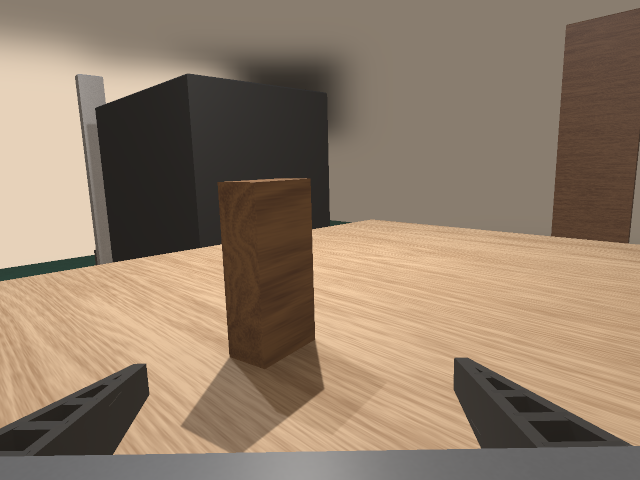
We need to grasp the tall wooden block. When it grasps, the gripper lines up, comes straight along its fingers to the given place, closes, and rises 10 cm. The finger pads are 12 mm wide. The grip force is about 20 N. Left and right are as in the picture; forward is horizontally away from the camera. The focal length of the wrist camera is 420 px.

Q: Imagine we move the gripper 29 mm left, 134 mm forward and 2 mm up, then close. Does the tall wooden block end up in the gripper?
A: No.

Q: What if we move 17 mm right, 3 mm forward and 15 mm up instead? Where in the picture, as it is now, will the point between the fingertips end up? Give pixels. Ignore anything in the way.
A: (347, 331)

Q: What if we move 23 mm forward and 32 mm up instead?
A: (300, 269)

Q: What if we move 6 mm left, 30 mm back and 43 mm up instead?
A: (264, 276)

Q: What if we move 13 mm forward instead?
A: (301, 359)

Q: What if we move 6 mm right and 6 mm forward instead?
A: (317, 367)

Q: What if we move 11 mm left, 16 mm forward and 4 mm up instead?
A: (273, 346)

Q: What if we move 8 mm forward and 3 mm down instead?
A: (301, 372)
